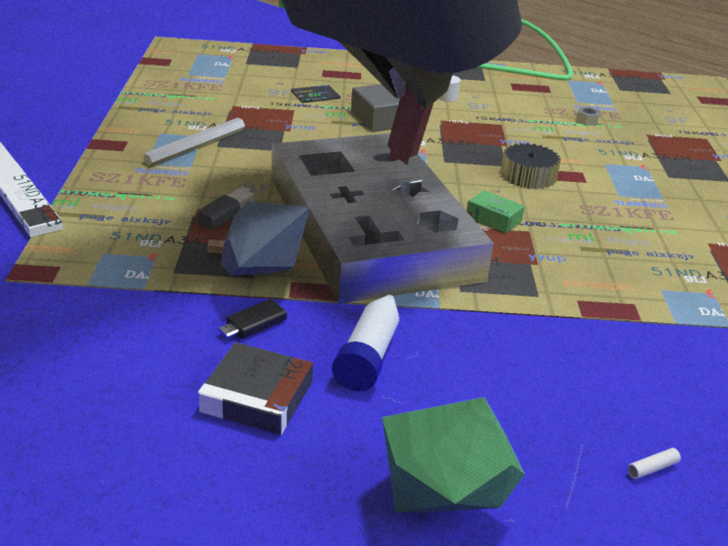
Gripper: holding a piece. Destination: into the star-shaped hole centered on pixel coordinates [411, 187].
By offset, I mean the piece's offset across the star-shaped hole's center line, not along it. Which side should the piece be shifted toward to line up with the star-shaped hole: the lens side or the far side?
the lens side
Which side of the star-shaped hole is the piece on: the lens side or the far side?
the far side
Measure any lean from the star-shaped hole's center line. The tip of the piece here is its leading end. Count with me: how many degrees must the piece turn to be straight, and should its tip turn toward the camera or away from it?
18 degrees, toward the camera.
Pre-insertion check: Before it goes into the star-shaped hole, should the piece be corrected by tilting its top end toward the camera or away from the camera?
Its top end should be tilted 18° away from the camera.
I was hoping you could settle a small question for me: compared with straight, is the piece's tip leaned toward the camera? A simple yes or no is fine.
No
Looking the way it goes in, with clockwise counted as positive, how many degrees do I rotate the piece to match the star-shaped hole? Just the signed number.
+21
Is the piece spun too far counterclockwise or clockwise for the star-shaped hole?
Counterclockwise
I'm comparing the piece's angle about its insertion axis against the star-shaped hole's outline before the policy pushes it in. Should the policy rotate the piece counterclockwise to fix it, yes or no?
No.
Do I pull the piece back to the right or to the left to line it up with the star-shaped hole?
right
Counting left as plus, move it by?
-8.2 mm
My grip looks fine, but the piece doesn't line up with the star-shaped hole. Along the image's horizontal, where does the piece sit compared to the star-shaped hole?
To the left of it.
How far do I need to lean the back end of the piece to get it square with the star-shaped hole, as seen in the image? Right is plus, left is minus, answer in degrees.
-8°
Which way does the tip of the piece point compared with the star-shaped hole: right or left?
Left
